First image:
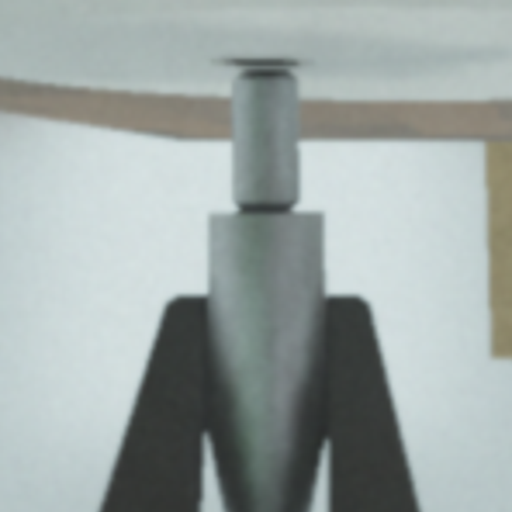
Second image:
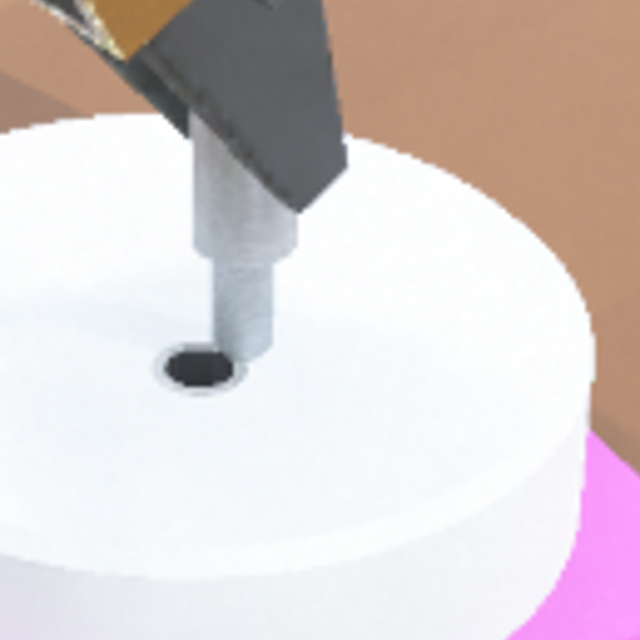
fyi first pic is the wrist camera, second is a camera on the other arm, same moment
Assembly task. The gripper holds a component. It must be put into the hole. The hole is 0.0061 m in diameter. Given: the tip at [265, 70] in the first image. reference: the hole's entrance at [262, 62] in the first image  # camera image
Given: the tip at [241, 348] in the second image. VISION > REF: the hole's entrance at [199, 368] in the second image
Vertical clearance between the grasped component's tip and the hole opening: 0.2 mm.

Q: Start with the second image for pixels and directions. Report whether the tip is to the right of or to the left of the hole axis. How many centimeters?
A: 0.4 cm right
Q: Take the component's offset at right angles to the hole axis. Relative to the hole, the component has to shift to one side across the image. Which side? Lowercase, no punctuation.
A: left
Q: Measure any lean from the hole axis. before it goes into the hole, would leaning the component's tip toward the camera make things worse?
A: yes
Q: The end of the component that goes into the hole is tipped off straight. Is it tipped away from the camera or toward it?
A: toward
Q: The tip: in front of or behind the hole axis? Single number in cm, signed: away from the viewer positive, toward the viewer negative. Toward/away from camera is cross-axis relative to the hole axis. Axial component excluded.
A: 0.3
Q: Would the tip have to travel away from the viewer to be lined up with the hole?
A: No
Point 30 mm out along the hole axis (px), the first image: [251, 492]
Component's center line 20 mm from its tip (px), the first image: [266, 335]
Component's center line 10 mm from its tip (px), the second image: [243, 250]
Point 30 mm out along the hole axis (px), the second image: [204, 67]
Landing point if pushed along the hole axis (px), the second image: [241, 351]
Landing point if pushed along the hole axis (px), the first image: [265, 67]
